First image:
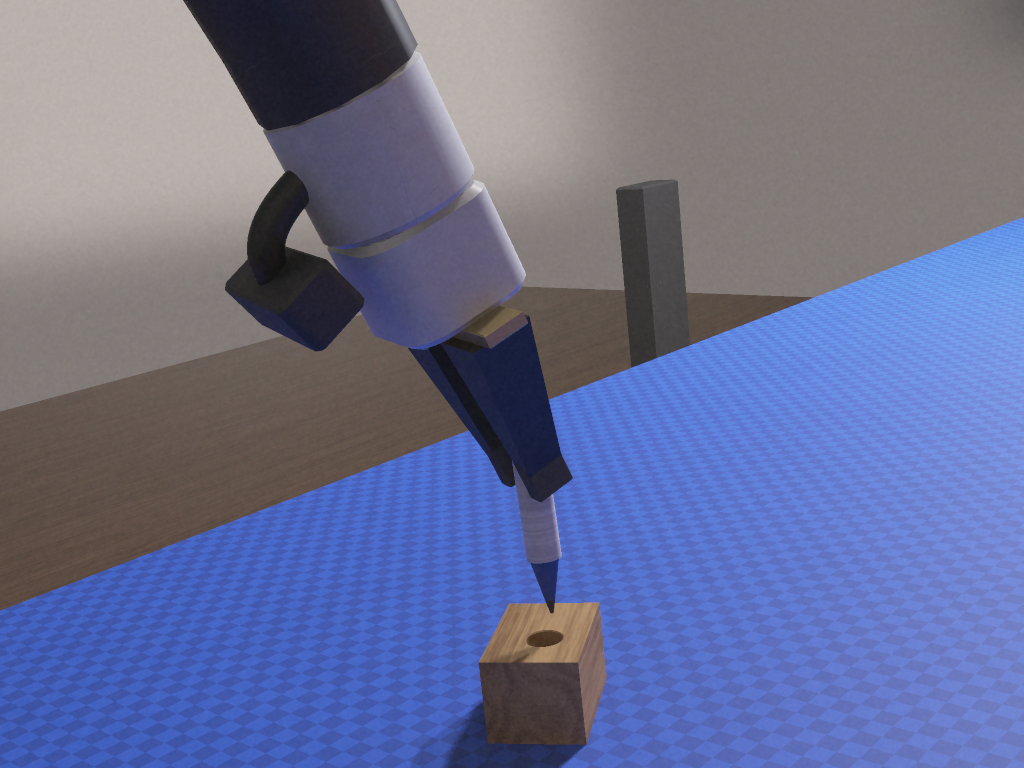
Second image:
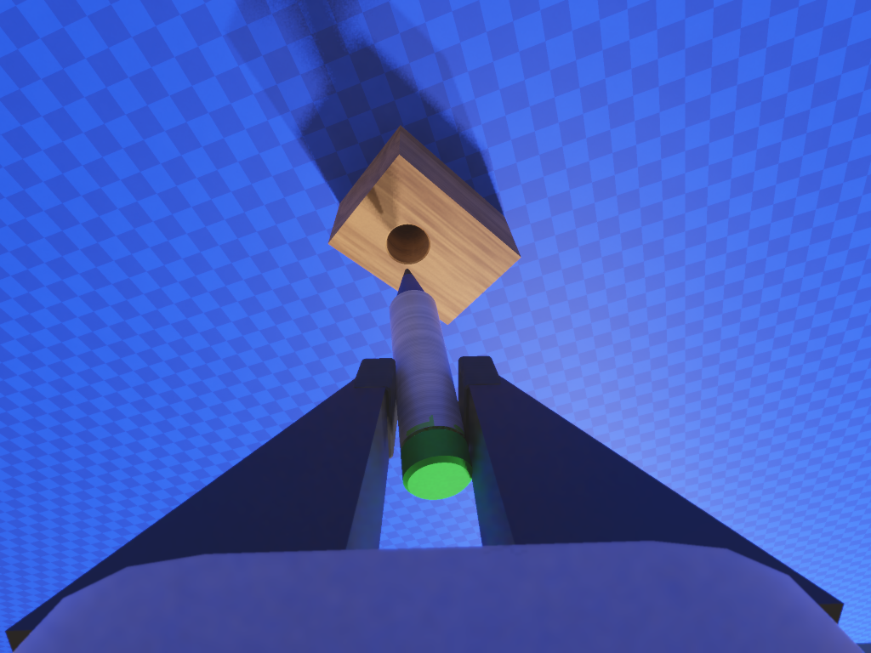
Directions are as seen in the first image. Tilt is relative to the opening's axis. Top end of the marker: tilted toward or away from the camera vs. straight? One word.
away

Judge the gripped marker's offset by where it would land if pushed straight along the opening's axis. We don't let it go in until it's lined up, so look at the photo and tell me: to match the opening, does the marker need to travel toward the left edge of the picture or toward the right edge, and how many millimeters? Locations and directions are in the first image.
Toward the left edge, 5 mm

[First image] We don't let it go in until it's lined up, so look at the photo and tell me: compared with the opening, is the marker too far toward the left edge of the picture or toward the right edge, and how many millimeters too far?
Toward the right edge, 5 mm

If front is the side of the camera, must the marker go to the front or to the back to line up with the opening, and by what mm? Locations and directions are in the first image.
To the front, 2 mm.

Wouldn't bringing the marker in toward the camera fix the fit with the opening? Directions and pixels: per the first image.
Yes

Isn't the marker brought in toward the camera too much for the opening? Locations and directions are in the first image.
No

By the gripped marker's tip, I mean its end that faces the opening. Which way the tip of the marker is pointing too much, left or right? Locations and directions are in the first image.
It points too much to the right.
